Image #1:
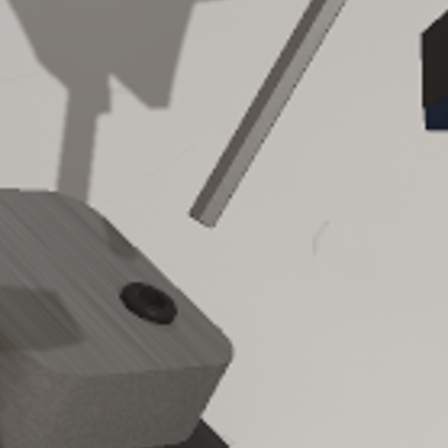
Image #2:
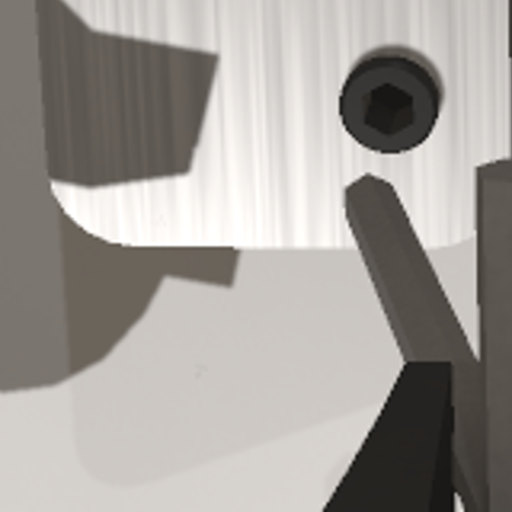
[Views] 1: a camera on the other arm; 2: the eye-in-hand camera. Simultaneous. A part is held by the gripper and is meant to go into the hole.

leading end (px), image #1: [200, 221]
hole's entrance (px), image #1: [151, 298]
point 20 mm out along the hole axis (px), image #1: [215, 169]
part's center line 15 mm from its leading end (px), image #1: [260, 118]
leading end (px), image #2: [368, 198]
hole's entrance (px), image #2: [388, 109]
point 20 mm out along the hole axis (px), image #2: [354, 221]
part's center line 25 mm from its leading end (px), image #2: [422, 319]
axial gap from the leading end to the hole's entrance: 13.1 mm
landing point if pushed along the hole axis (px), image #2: [388, 126]
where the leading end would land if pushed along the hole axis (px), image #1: [158, 304]
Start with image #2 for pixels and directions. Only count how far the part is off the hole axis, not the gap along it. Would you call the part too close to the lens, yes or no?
No
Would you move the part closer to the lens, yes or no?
Yes
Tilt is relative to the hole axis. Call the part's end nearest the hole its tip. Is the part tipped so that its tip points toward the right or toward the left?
Its tip points toward the left.
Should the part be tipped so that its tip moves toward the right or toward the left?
Its tip should move toward the right.
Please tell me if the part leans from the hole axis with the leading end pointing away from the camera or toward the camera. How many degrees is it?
away, 11°
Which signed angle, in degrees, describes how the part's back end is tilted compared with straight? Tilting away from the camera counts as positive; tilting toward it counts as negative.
-11°
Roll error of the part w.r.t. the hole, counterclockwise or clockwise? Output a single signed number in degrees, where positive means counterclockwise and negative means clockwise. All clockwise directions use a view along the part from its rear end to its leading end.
0
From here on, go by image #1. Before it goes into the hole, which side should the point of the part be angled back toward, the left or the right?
It should be angled back toward the right.
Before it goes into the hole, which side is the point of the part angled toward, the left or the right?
It's angled toward the left.
